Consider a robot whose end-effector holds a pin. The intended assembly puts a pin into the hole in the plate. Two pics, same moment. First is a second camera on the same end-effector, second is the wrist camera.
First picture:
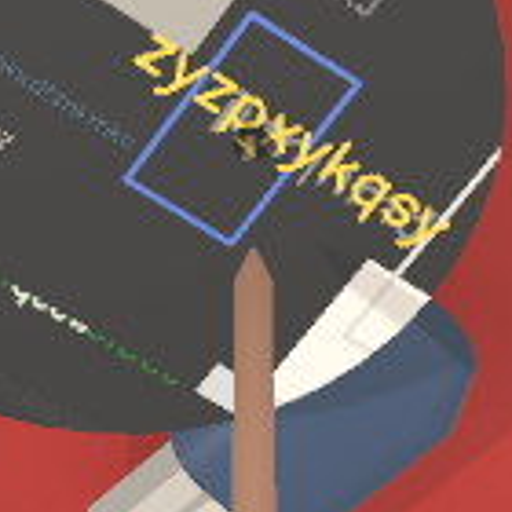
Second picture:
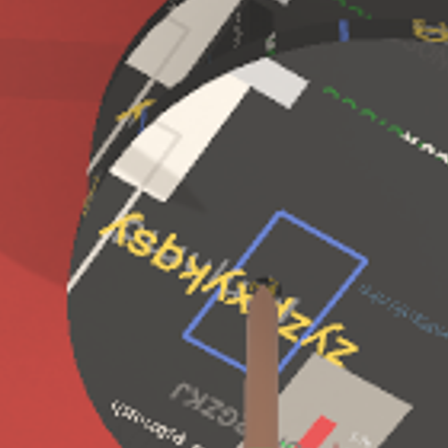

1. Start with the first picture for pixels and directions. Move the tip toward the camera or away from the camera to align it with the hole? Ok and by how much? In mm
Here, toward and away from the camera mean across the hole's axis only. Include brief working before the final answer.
The first picture: tip at [253, 249], hole at [251, 143]
The second picture: tip at [262, 286], hole at [265, 290]
Let g be the gap along the axis, d the offset away from the first picture's camera, and s the offset to the right in the first picture
s ≈ 0.1 mm
In the first picture it looks 8.1 mm out along the axis: 0.44 g + 0.9 d = 8.1
In the second picture it looks -0.4 mm out along the axis: 0.57 g - 0.82 d + 0.02 s = -0.4
Solving: g = 7.2 mm, d = 5.5 mm
Answer: Toward, 5.5 mm
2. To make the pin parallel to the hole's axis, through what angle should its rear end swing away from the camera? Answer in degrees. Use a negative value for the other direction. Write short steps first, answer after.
Tip at [253, 249]
20 mm back along its center line: [253, 426]
If it were straight, that would be at [252, 396]
The difference has a component of 31.0 px away from the camera
At about 12.49 px/mm, that's 31.0 / 12.49 = 2.5 mm
Its rear end leans asin(2.5 / 20) = 7° that way, so its tip points toward the camera
Answer: -7
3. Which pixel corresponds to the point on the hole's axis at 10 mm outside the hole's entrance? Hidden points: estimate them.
[251, 203]
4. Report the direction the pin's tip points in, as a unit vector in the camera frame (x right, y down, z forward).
[0.00, -0.54, 0.84]
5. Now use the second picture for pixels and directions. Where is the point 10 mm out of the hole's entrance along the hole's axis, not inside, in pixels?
[265, 353]
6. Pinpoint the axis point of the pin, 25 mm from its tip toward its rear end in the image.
[261, 435]
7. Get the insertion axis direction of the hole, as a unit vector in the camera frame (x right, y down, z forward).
[0.00, -0.38, 0.93]
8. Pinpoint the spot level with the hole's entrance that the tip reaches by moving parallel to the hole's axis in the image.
[262, 243]
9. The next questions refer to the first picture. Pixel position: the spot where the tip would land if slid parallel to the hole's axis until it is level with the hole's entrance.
[253, 205]
